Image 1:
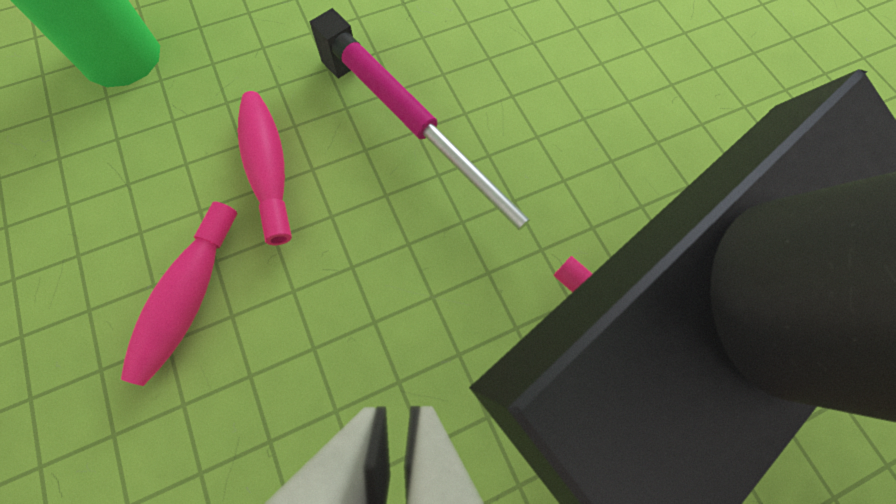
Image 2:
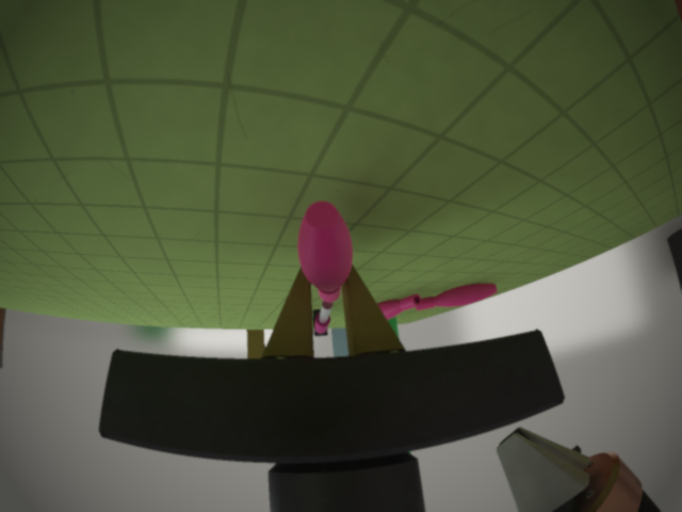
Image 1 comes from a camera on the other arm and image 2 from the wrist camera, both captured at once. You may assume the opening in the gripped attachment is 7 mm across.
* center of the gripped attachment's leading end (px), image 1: (562, 265)
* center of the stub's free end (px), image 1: (524, 225)
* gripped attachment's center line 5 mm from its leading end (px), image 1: (571, 273)
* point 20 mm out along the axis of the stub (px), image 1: (558, 258)
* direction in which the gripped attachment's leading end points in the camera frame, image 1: [-0.72, -0.66, 0.21]
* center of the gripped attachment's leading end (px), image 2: (329, 291)
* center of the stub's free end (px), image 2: (327, 304)
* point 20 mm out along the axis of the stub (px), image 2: (329, 296)
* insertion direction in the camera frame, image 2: [-0.10, 0.35, 0.93]
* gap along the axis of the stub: 23 mm
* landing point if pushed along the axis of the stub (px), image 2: (327, 300)
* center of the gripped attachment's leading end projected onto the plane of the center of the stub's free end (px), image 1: (523, 226)
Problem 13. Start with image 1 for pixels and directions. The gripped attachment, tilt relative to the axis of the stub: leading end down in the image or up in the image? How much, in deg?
4° down
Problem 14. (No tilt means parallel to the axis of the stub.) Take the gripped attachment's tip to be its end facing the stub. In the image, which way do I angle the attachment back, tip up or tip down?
Tip up
